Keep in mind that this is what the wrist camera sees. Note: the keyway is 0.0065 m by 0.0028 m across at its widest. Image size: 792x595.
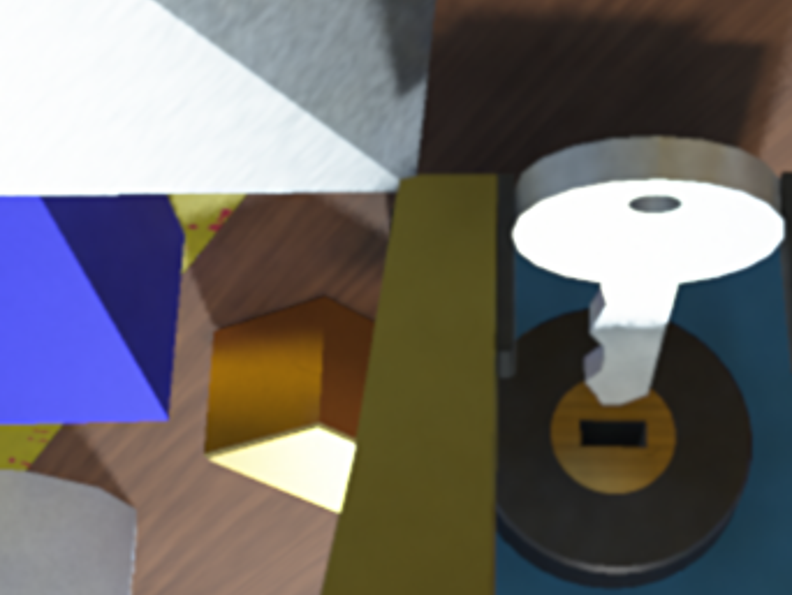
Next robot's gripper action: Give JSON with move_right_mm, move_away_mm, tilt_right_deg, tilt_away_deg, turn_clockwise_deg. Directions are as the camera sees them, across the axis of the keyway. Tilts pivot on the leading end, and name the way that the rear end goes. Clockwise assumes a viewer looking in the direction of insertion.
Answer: {"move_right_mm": 1.1, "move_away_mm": 0.0, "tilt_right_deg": 1, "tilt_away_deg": 5, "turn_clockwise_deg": 0}
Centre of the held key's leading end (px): (611, 391)
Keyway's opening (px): (613, 433)
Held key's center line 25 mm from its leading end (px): (630, 297)
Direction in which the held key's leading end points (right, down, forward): [-0.05, 0.40, 0.91]
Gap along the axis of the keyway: 10.0 mm
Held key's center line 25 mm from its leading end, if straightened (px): (639, 274)
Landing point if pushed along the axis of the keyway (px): (602, 430)
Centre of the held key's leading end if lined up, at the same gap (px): (623, 394)
